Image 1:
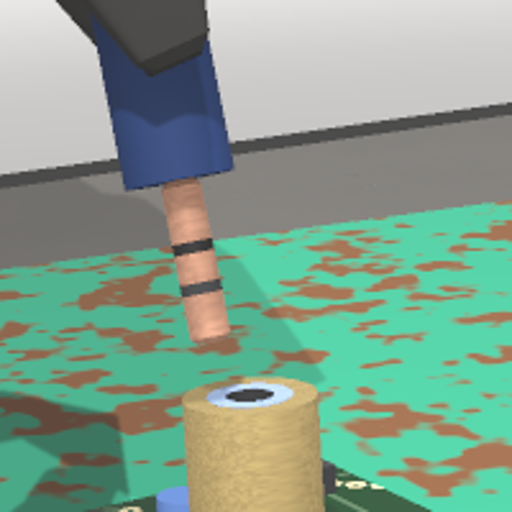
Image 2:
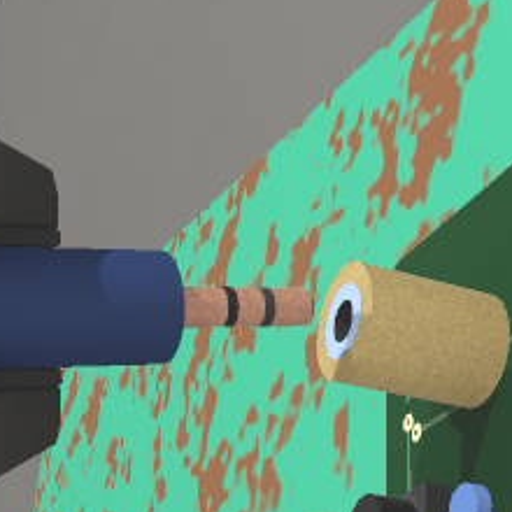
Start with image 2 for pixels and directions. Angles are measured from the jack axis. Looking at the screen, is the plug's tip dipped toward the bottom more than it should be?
No
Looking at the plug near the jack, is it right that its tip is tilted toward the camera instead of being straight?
No
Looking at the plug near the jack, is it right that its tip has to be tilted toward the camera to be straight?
Yes
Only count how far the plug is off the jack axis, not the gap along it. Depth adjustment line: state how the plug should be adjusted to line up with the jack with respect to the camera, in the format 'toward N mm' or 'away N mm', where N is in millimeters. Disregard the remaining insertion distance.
away 3.0 mm
